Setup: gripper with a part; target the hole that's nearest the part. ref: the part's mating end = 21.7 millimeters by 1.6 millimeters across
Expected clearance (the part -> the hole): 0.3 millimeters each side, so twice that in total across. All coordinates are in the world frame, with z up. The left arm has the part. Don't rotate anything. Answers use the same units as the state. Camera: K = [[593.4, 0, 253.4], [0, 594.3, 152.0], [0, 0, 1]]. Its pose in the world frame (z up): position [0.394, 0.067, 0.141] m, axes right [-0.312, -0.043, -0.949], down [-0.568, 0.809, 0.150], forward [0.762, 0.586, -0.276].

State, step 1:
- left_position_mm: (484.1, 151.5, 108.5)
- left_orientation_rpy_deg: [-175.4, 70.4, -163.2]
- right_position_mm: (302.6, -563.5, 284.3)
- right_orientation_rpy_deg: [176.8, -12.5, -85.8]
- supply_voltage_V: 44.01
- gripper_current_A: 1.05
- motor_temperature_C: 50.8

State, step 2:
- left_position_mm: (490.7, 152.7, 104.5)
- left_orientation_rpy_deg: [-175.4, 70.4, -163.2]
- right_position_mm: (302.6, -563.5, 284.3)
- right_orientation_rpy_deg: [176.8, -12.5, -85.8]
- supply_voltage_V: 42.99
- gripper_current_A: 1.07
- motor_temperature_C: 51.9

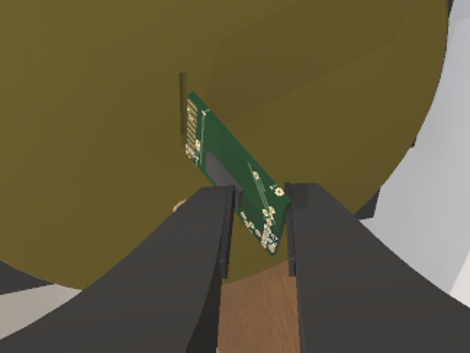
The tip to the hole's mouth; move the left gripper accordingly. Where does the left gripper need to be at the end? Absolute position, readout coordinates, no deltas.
(496.0, 152.5, 104.5)
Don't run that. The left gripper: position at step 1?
(484.1, 151.5, 108.5)
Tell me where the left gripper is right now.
(490.7, 152.7, 104.5)
